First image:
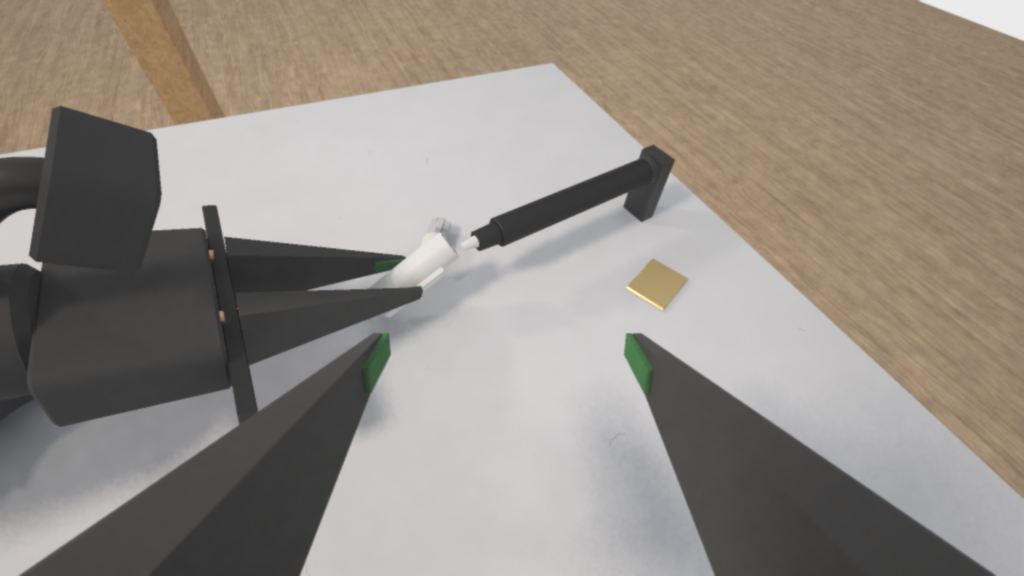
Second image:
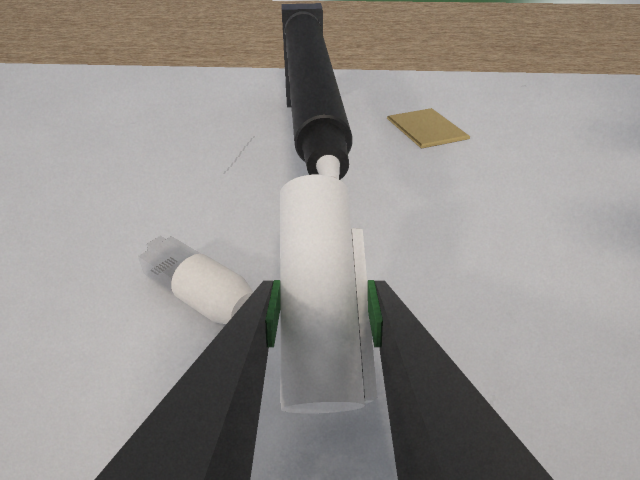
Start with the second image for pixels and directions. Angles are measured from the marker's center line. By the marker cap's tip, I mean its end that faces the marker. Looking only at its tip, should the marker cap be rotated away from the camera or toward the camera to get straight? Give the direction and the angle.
Away from the camera, 25°
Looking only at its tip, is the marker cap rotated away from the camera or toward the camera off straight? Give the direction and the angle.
Toward the camera, 25°
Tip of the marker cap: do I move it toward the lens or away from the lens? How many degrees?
Away from the lens, 25°
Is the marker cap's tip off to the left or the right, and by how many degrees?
The right, 5°
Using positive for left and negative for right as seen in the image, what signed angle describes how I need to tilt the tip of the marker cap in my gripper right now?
5°
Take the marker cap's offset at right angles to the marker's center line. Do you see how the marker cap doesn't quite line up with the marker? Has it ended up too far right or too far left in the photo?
It's ended up too far left.
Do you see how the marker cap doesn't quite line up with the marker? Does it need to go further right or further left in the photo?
It needs to go further right.
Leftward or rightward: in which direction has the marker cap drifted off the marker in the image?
Leftward
